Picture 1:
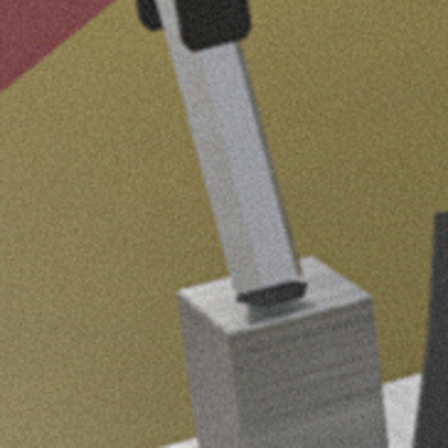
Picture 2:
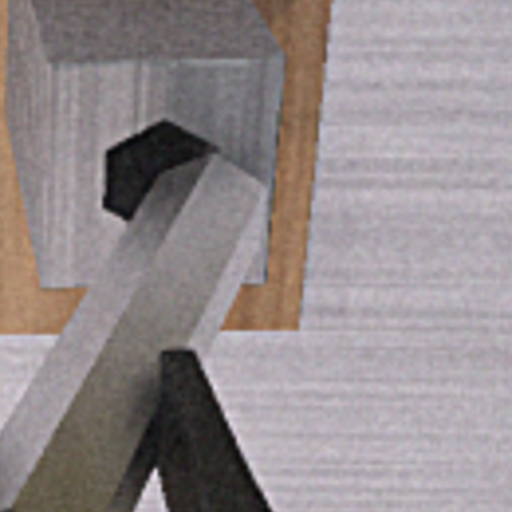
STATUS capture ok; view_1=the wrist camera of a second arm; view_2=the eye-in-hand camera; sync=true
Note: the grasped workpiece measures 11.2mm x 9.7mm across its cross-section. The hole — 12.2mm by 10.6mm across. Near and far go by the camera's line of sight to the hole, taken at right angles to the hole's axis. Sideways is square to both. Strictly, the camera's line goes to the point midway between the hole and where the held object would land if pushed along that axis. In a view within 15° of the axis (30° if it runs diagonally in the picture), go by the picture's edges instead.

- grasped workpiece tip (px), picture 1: (270,285)
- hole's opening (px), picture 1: (272,292)
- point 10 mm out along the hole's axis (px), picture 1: (264,230)
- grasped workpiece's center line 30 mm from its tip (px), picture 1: (217,92)
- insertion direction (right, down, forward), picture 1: [0.12, 0.95, 0.28]
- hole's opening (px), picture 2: (160,178)
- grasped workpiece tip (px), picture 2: (210,207)
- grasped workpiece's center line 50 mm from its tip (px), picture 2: (61,481)
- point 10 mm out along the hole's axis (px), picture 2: (177,222)
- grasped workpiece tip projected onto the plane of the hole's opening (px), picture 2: (205,195)
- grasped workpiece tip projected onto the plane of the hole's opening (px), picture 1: (272,303)
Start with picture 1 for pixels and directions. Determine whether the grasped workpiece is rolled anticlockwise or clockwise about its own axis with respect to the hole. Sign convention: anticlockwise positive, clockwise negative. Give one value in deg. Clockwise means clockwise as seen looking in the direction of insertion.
0
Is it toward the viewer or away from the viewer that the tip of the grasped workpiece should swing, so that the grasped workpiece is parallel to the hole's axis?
away
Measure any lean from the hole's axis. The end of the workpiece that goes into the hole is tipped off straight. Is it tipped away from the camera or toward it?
toward
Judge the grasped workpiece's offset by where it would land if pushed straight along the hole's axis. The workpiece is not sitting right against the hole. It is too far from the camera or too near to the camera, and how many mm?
Too near to the camera, by 4.7 mm.
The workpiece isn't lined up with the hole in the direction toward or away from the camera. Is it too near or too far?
Too near
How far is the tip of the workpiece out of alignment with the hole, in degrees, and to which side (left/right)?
8 degrees, right
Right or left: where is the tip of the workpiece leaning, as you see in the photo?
right
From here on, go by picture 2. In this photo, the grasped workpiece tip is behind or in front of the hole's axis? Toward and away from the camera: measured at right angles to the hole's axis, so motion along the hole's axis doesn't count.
behind
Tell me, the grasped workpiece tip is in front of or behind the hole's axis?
behind
